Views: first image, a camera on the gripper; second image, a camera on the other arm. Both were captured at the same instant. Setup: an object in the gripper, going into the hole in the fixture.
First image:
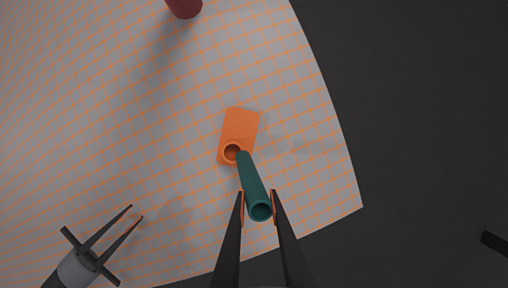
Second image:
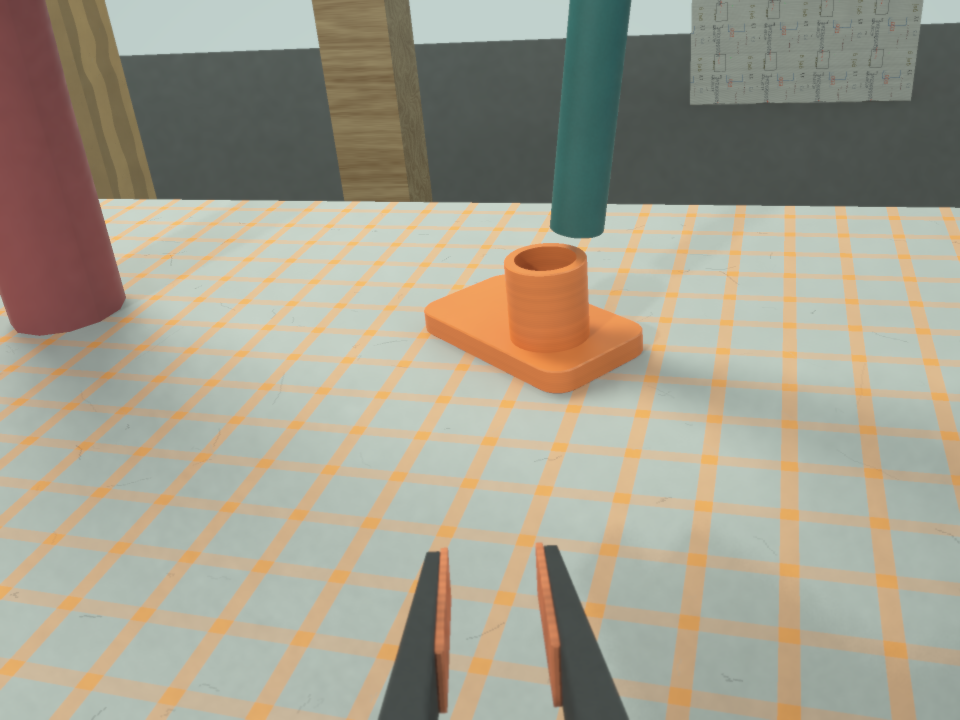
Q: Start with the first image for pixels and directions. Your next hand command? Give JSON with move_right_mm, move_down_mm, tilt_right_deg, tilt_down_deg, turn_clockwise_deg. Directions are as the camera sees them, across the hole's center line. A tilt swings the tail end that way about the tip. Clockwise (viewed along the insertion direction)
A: {"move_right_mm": -12.2, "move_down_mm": -5.0, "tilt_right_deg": -3, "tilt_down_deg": -7, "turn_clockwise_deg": 0}

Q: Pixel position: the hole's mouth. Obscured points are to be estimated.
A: (232, 152)

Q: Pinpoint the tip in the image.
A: (242, 157)

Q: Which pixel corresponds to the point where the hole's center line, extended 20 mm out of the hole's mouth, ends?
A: (232, 155)

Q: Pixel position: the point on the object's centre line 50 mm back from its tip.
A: (248, 173)

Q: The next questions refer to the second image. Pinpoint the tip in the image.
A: (576, 227)

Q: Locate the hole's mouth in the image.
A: (545, 258)

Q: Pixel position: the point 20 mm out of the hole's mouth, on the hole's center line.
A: (541, 201)

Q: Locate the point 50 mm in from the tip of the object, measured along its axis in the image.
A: (592, 78)

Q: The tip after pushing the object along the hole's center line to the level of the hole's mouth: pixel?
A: (577, 248)

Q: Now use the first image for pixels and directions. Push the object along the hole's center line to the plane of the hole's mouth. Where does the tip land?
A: (242, 156)
